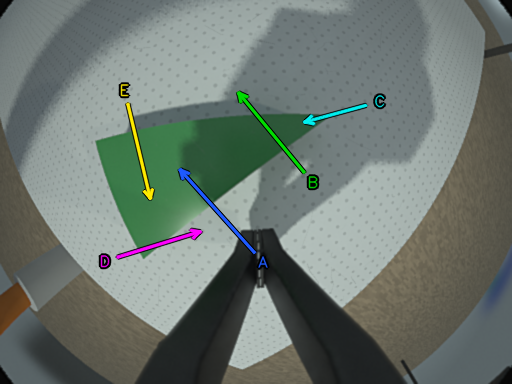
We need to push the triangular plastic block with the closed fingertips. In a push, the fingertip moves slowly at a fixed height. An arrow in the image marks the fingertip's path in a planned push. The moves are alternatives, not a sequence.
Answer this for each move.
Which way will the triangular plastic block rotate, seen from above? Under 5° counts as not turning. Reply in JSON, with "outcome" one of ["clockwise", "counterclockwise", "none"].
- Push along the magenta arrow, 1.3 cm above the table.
{"outcome": "counterclockwise"}
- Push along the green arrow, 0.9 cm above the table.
{"outcome": "counterclockwise"}
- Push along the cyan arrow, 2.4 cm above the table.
{"outcome": "none"}
